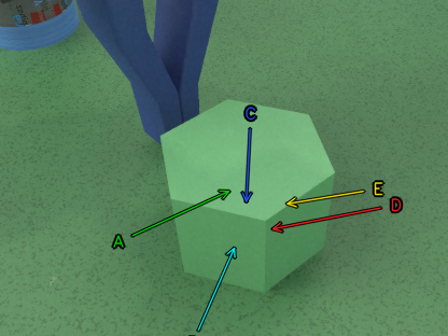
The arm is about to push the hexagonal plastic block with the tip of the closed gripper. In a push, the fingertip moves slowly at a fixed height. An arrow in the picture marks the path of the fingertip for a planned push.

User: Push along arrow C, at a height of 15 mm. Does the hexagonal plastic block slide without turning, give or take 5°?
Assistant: Yes

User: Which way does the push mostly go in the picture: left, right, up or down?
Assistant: down

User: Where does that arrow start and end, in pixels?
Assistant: From (250, 128) to (246, 201)
